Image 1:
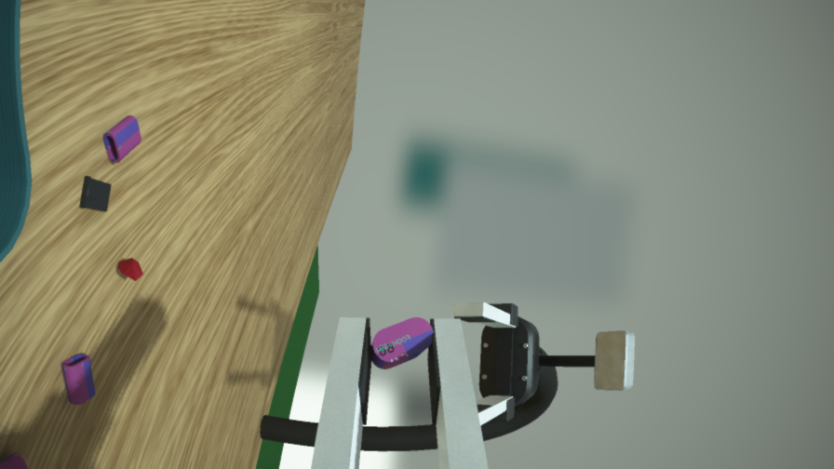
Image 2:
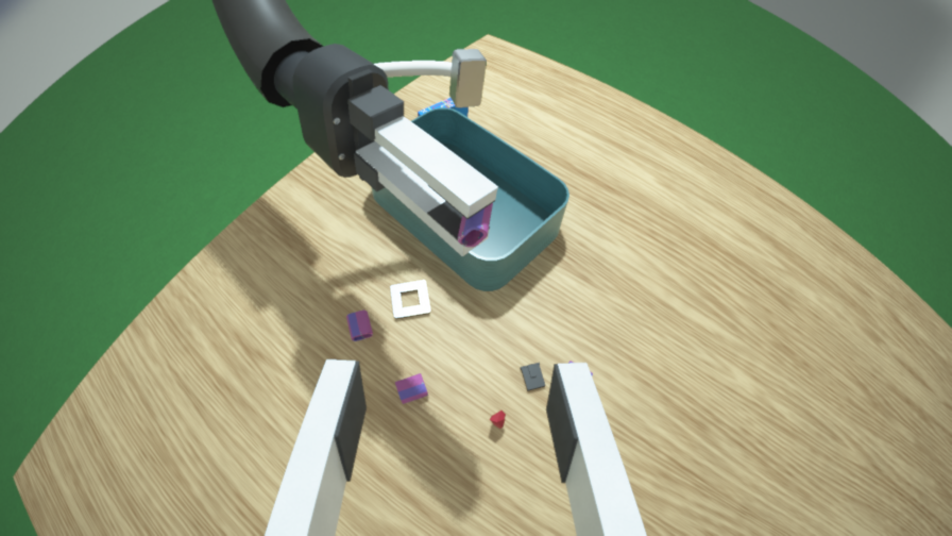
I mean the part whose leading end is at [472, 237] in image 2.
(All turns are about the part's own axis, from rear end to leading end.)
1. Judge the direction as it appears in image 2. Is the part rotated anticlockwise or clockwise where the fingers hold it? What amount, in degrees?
24° clockwise
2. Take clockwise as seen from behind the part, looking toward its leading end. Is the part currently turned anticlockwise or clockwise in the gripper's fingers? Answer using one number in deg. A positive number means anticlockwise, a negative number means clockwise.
24
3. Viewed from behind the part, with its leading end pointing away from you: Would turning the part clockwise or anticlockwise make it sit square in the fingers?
clockwise
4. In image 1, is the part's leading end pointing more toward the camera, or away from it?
away
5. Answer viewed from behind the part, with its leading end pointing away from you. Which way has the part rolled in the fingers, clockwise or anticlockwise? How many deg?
24° anticlockwise
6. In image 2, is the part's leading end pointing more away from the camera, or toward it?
toward
